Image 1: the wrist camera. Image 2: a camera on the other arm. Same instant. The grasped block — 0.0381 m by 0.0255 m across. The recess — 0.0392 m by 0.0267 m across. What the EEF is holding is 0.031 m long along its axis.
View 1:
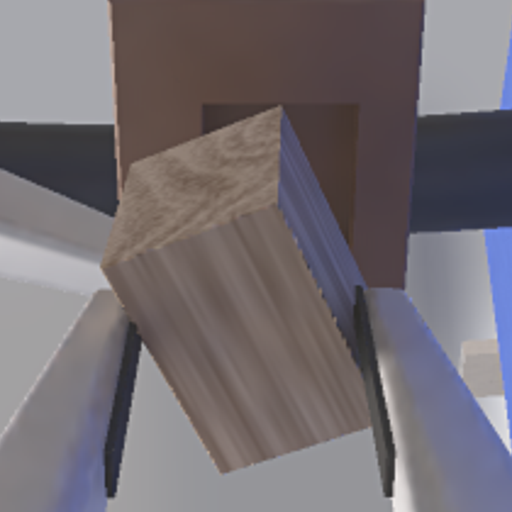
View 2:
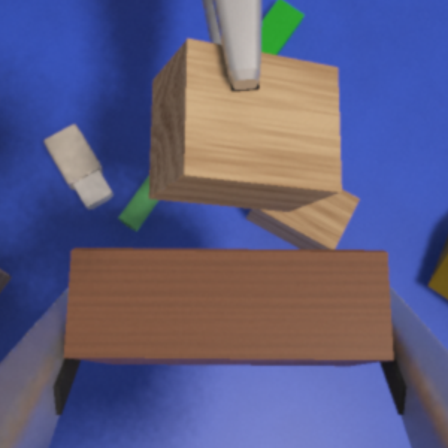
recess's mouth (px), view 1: (278, 205)
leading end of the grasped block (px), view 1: (255, 233)
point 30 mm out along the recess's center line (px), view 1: (283, 301)
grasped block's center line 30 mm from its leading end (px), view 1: (247, 345)
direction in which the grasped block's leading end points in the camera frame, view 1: [0.04, -0.44, 0.90]
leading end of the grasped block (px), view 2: (242, 195)
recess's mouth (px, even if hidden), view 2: (261, 271)
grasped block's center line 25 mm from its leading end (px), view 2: (243, 95)
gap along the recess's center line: 17.1 mm
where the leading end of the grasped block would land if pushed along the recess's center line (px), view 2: (242, 268)
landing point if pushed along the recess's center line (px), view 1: (254, 183)
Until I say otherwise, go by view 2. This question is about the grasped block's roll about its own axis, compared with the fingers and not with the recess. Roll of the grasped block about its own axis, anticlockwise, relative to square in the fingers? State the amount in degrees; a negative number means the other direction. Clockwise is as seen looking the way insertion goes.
24
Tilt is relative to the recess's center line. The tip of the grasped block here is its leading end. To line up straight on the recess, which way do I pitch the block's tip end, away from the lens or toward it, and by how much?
Toward the lens, 2°
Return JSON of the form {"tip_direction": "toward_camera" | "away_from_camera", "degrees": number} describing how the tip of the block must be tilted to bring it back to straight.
{"tip_direction": "toward_camera", "degrees": 2}
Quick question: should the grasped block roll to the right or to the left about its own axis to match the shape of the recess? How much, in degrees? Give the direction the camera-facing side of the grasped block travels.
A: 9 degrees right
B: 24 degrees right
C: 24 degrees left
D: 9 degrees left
C
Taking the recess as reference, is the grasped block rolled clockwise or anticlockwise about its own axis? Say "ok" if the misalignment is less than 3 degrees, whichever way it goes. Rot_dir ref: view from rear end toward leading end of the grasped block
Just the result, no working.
anticlockwise
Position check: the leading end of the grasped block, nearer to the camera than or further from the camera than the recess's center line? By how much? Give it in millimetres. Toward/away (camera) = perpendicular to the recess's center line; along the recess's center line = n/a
nearer, 4.3 mm
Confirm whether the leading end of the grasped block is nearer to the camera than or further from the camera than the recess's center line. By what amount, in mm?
nearer, 4.3 mm
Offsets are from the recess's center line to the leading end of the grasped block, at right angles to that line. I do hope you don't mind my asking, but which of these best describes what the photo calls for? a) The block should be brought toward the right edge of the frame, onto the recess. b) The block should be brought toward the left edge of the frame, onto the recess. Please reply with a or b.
a
